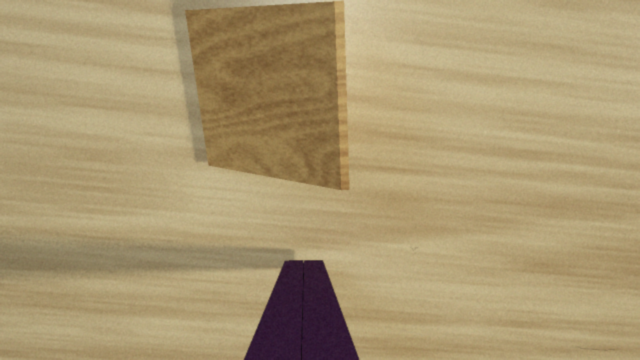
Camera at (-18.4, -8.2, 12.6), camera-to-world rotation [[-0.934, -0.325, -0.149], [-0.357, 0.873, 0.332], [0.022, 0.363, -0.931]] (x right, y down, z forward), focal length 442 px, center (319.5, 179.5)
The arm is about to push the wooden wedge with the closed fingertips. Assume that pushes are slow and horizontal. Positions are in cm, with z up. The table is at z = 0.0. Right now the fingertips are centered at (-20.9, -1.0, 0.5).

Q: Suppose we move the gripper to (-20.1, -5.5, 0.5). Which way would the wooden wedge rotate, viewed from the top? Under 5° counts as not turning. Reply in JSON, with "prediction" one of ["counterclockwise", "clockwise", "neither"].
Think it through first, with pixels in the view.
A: The push goes from (304, 267) to (332, 127).
In the view, it goes mostly up.
The center of mass is at (286, 92).
The push's line passes right of the center of mass.
Pushing up, right of the center of mass, turns it counterclockwise.
Answer: {"prediction": "counterclockwise"}

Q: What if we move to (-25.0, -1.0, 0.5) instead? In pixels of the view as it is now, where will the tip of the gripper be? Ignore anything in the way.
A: (422, 304)

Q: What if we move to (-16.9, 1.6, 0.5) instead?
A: (160, 295)

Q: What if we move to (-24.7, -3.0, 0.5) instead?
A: (440, 251)

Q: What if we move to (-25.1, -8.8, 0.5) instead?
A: (548, 82)
